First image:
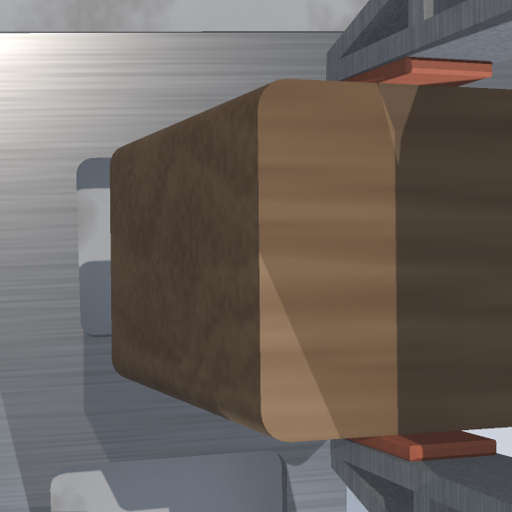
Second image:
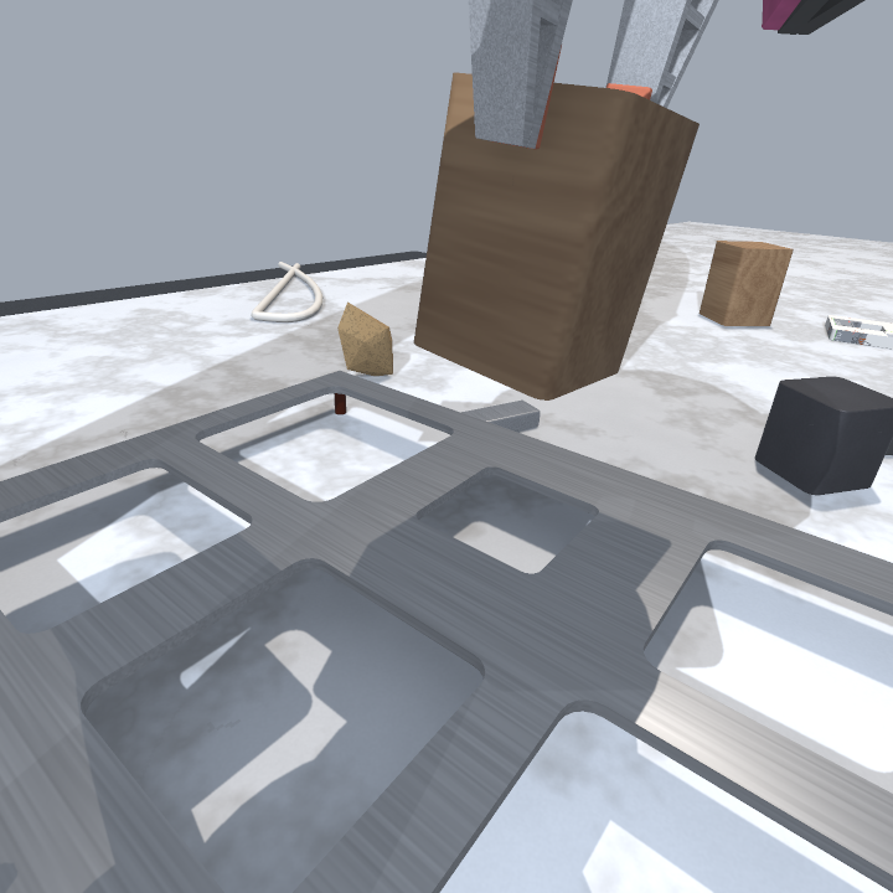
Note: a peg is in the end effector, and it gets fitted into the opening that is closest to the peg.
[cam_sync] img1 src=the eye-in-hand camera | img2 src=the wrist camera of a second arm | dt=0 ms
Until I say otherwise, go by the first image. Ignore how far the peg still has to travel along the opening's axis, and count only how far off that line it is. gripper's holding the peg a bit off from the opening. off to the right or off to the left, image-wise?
to the left

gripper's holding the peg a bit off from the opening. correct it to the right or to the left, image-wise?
to the right

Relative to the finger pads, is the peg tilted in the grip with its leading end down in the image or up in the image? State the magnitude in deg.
0°

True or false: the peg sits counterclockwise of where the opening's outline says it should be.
False.

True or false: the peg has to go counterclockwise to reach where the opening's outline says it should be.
True.

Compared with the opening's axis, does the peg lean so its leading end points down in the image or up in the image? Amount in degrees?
4° down

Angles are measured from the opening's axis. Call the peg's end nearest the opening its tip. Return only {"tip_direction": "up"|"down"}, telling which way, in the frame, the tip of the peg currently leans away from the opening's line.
{"tip_direction": "down"}

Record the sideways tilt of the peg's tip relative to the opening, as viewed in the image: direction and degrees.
Left, 6°

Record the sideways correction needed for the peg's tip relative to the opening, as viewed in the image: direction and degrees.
Right, 6°
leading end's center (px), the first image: [219, 261]
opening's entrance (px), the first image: [166, 245]
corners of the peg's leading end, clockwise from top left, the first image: [109, 144], [320, 149], [323, 370], [111, 379]
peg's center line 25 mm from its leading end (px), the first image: [293, 260]
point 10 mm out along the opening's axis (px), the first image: [178, 248]
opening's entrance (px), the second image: [508, 512]
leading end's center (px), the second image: [518, 357]
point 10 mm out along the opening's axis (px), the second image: [512, 480]
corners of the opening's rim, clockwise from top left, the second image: [410, 516], [490, 464], [603, 509], [533, 577]
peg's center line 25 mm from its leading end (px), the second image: [544, 248]
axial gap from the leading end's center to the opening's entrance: 43.4 mm
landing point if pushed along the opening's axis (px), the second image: [503, 509]
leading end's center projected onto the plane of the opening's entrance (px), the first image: [157, 246]
